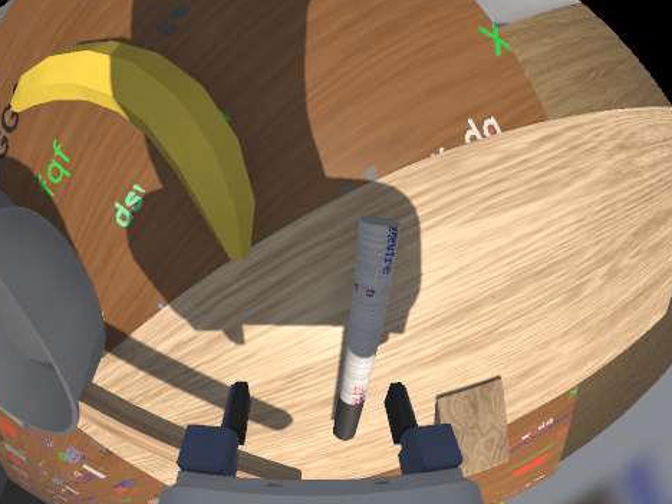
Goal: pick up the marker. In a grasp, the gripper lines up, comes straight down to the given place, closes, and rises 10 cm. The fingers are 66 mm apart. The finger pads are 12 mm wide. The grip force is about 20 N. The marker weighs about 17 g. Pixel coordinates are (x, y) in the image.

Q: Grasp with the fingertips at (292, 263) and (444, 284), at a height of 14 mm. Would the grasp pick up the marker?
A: No.
